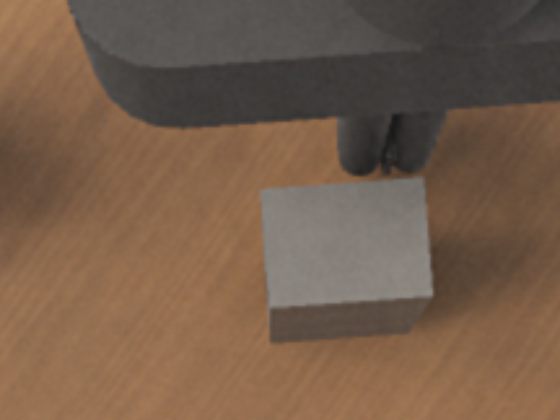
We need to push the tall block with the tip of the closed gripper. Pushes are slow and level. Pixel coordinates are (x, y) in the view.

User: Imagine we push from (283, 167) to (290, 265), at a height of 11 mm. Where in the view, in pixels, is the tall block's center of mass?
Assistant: (340, 267)

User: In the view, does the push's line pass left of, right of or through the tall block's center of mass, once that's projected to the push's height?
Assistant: Left of it

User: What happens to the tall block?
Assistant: It slides, and turns counterclockwise by about 25° (seen from above).
